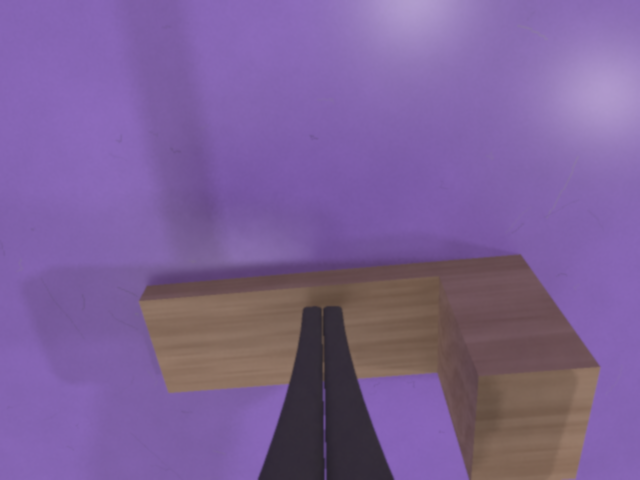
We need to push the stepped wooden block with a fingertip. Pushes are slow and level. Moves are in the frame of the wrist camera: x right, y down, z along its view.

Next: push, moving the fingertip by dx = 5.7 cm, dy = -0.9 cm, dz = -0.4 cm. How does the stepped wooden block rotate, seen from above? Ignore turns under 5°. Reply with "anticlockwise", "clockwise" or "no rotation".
clockwise
